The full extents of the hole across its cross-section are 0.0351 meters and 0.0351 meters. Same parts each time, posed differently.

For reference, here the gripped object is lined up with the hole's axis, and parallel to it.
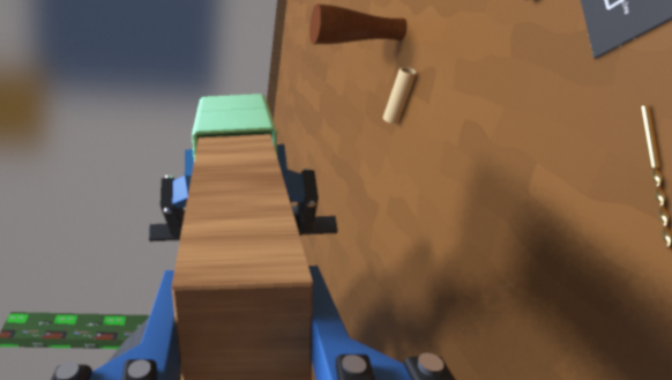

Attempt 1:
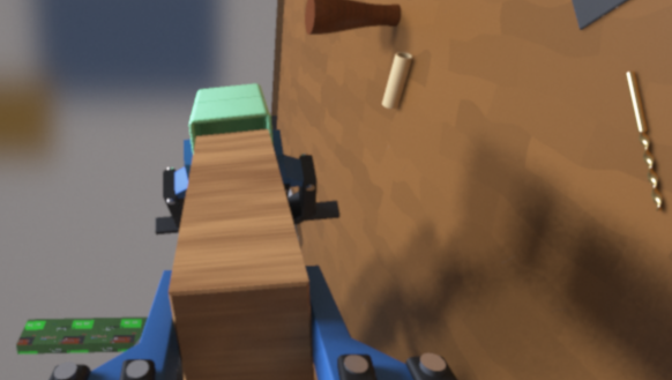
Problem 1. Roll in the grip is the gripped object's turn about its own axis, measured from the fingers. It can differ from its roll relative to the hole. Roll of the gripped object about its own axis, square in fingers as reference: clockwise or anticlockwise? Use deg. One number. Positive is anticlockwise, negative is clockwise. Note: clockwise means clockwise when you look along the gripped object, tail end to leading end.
3.1

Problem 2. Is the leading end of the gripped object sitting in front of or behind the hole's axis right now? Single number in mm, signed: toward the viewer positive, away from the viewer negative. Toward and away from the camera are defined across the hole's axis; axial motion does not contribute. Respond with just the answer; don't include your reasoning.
-2.0

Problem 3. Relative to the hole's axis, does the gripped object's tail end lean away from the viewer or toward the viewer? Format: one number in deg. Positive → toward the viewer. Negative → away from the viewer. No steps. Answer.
-1.1

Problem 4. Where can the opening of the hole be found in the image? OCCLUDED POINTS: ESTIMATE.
(233, 154)

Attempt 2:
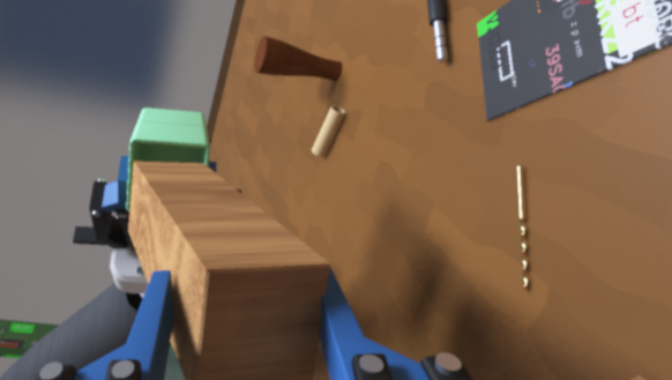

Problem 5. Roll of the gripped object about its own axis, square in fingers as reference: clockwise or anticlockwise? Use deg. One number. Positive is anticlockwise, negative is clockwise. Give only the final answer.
-9.6

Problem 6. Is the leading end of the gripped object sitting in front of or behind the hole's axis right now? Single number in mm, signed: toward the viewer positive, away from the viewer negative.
-3.0

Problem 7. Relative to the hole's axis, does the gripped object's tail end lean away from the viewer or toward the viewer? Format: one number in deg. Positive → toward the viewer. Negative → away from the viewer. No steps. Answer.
7.4

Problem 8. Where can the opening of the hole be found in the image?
(167, 179)

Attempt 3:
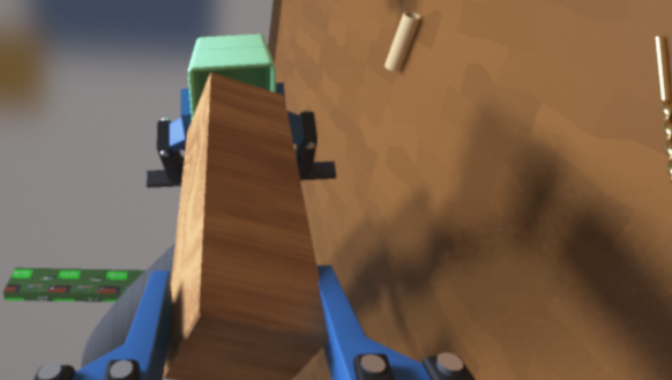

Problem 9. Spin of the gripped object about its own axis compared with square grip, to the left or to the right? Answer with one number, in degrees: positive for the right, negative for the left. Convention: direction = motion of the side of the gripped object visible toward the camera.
22.6

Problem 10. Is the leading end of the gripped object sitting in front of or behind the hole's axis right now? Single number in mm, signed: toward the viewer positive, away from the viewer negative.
-0.1

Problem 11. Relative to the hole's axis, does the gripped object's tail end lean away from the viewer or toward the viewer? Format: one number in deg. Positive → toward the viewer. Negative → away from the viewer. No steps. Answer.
-13.6

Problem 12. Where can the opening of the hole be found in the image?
(233, 106)

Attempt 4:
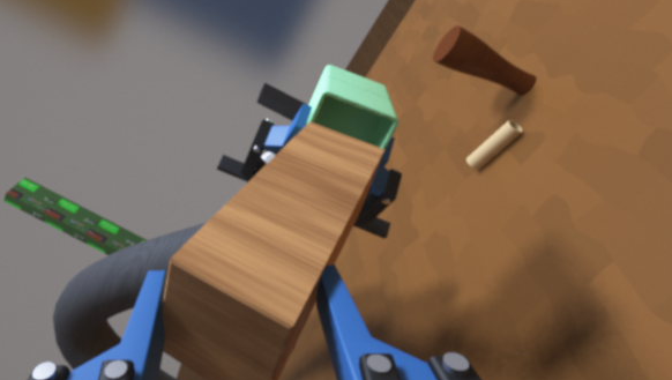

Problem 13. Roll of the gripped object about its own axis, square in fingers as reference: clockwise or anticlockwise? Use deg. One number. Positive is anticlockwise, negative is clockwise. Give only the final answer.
-15.1

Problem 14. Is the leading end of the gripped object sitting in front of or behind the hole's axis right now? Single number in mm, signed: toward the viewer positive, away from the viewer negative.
-2.0

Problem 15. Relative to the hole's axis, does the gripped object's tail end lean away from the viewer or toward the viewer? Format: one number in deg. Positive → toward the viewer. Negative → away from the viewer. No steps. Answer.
-0.7

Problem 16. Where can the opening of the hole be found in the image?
(344, 139)

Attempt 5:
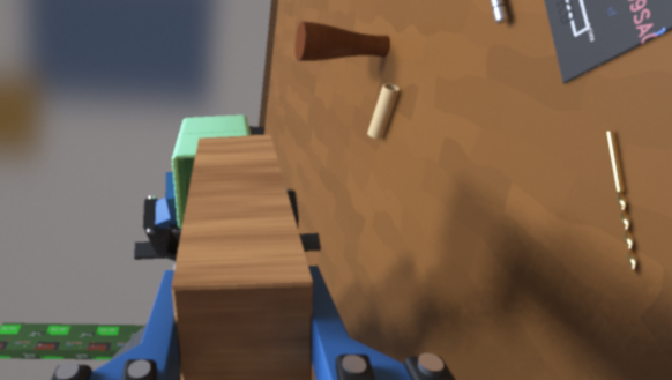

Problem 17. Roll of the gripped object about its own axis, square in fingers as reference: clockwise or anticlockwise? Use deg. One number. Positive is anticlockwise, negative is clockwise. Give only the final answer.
0.0

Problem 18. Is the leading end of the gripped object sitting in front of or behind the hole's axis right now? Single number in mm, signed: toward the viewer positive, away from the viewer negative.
11.8

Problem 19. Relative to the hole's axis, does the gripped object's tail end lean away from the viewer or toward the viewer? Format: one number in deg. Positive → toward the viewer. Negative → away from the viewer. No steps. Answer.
-0.8

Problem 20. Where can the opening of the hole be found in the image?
(215, 191)

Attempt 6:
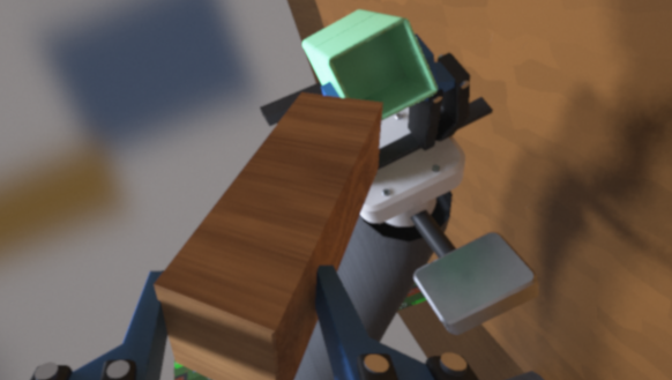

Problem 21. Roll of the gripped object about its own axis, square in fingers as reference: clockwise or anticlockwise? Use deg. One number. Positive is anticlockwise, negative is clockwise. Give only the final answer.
3.7

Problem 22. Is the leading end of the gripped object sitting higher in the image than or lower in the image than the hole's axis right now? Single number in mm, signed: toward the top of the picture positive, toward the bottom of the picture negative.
-19.7

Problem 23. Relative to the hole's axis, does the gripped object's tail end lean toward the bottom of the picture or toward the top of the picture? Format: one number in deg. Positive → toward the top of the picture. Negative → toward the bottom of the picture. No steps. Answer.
-15.0

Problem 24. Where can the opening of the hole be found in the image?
(383, 75)

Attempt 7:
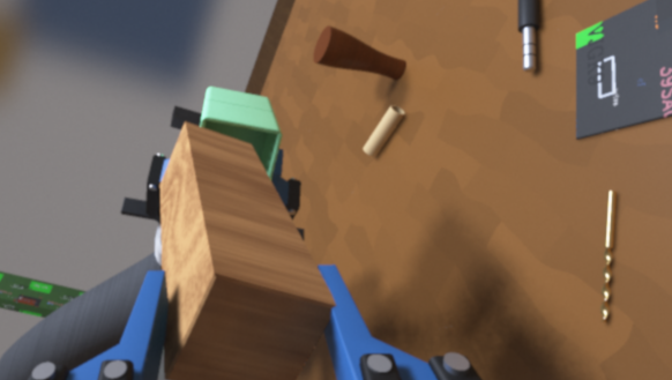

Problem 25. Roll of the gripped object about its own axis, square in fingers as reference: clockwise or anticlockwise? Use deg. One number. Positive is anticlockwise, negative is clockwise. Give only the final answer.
-25.6

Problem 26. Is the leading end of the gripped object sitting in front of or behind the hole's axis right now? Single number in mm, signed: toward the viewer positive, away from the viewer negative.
1.5

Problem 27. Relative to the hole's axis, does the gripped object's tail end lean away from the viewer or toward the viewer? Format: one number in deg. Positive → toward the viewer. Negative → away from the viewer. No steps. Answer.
-1.7

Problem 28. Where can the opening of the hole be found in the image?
(234, 161)
